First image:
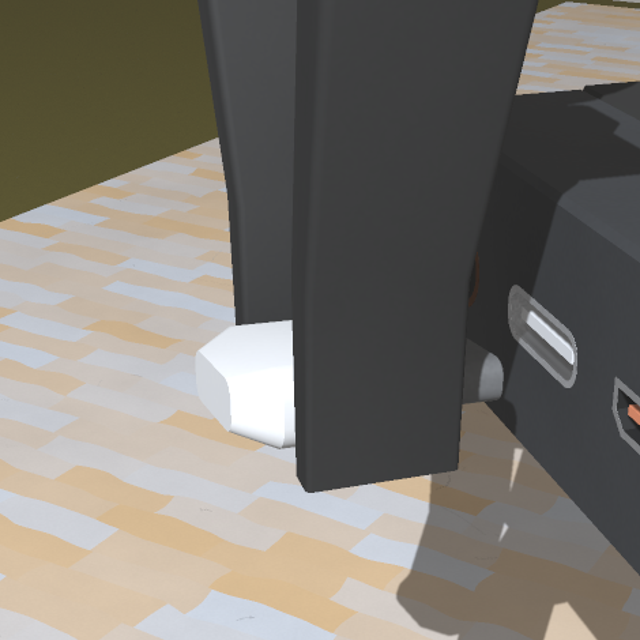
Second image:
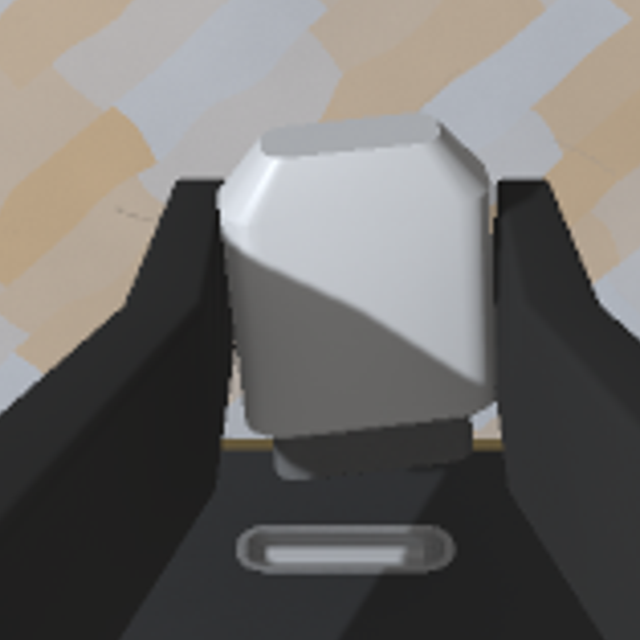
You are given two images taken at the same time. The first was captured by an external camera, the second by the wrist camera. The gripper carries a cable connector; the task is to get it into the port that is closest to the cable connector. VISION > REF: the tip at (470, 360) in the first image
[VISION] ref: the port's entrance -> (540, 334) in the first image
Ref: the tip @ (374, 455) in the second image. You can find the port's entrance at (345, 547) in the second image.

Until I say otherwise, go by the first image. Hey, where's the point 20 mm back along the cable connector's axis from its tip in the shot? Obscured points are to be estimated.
(346, 374)
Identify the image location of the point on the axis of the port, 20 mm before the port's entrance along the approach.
(414, 351)
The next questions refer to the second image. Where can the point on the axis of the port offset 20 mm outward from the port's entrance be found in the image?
(344, 398)
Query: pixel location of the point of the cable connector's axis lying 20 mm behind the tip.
(362, 305)
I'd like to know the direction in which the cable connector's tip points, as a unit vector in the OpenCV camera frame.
[0.07, 0.86, 0.51]
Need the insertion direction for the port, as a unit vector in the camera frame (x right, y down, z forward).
[0.00, 0.88, 0.47]
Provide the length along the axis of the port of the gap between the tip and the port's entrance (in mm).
9.8 mm
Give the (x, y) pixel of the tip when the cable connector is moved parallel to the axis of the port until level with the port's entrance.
(373, 525)
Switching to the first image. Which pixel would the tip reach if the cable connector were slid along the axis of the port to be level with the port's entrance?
(530, 352)
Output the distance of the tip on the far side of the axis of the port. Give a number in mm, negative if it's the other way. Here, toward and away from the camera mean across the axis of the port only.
+4.8
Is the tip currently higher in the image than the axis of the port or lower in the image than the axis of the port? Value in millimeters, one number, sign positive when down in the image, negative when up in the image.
+2.4
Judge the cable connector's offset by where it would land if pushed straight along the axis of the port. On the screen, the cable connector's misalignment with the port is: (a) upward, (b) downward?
(b) downward
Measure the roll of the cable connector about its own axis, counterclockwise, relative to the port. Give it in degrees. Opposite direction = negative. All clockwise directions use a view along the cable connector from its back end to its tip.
+6
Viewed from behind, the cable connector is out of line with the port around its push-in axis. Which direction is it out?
Counterclockwise
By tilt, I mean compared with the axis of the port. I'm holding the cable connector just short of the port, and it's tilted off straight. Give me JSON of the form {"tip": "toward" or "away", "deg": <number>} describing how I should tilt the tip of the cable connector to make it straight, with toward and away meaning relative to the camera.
{"tip": "toward", "deg": 5}
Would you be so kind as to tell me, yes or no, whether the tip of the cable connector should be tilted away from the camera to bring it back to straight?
No
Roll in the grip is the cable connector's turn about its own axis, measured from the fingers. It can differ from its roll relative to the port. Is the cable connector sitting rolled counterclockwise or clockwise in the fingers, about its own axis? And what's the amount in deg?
Counterclockwise, 6°
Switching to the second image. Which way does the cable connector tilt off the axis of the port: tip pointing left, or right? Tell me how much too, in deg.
Right, 4°
